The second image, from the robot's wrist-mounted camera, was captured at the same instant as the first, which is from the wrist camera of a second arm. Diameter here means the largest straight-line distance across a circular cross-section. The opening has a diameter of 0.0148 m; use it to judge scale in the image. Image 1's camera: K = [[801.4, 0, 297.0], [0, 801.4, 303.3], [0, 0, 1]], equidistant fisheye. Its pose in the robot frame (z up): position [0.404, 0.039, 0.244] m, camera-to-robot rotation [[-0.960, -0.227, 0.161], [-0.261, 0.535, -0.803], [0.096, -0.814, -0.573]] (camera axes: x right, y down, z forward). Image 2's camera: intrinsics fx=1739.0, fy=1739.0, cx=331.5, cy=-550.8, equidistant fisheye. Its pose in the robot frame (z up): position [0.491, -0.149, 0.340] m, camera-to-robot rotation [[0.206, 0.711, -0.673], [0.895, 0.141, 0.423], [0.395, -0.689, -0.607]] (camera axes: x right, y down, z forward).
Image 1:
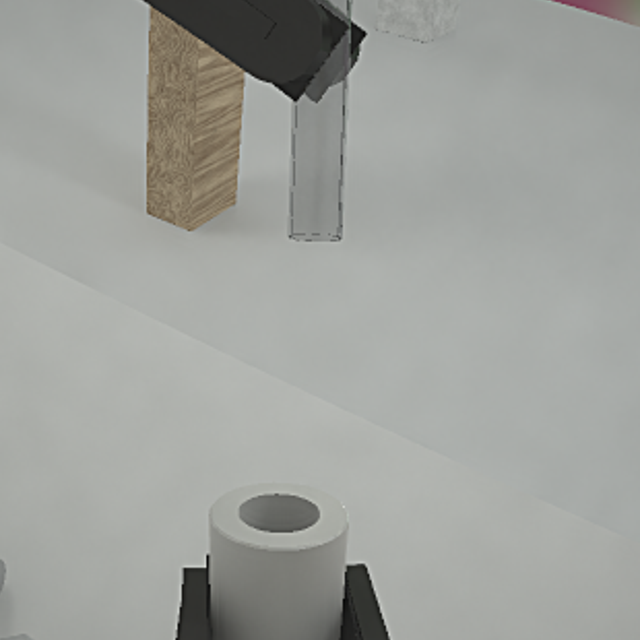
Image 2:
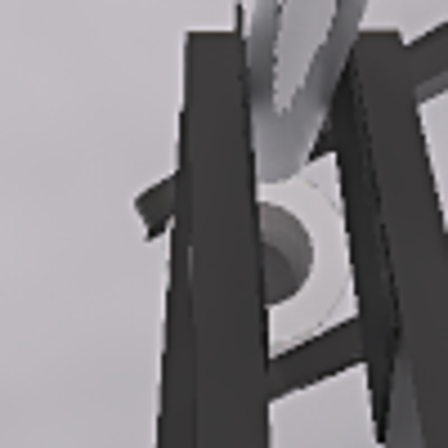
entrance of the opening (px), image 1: (279, 512)
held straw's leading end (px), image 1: (314, 237)
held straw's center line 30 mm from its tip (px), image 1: (322, 50)
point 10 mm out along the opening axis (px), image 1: (280, 462)
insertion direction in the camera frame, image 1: [-0.04, 0.97, 0.24]
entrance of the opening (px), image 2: (257, 254)
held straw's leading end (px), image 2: (269, 144)
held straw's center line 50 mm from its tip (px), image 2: (308, 7)
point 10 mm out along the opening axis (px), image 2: (262, 242)
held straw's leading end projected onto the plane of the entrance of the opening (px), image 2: (246, 225)
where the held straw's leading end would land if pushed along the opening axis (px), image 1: (303, 513)
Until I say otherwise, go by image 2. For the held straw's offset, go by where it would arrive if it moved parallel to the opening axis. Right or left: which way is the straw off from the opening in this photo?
It's off to the left.
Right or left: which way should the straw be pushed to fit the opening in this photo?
It should be pushed to the right.
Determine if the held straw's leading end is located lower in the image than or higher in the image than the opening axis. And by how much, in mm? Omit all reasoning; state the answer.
higher, 4.0 mm
